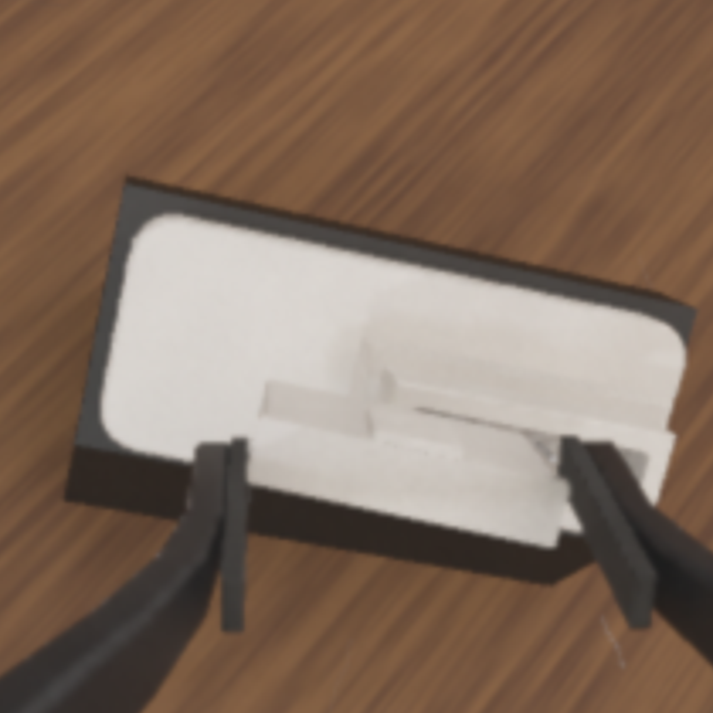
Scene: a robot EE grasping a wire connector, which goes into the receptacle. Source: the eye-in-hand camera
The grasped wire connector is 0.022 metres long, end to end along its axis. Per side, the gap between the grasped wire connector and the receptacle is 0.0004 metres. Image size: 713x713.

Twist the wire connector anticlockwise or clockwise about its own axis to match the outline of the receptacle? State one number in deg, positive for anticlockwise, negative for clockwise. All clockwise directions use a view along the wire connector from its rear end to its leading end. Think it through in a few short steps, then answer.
Across its leading end, its midline runs from (260, 404) to (518, 460)
Matched to the receptacle, that would run from (260, 404) to (518, 460)
So it's rolled about 0°
Final answer: 0
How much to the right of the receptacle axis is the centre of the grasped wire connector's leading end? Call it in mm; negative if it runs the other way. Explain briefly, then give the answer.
Leading end at (390, 432), receptacle at (527, 456)
Gap along the axis ≈ 8.8 mm
Pushed straight in, it lands at (378, 414)
Its miss has a component of 150.2 px to the left
Scale that way ≈ 7.58 px/mm
Offset = 150.2 / 7.58 = 19.8 mm
Final answer: -19.8
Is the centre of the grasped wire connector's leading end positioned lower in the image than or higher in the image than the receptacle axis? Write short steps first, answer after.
Leading end at (390, 432), receptacle at (527, 456)
Gap along the axis ≈ 8.8 mm
Pushed straight in, it lands at (378, 414)
Its miss has a component of 47.0 px toward the top of the picture
Scale that way ≈ 7.45 px/mm
Offset = 47.0 / 7.45 = 6.3 mm
Final answer: Higher
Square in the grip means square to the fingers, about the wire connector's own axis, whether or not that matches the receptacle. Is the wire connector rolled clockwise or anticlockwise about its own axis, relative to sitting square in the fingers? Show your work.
Across its leading end, its midline runs from (260, 404) to (518, 460)
Square in the fingers, that would run from (257, 433) to (523, 431)
So it's rolled about 13° clockwise
Final answer: Clockwise
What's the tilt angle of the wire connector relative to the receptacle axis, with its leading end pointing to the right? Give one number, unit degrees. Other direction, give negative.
5
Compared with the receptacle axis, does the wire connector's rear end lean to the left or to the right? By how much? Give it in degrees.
Left, 5 deg
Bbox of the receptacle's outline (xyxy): [399, 405, 652, 505]
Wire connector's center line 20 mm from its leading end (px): (406, 477)
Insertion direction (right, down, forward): [-0.12, -0.26, 0.96]
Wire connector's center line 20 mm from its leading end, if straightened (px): (424, 481)
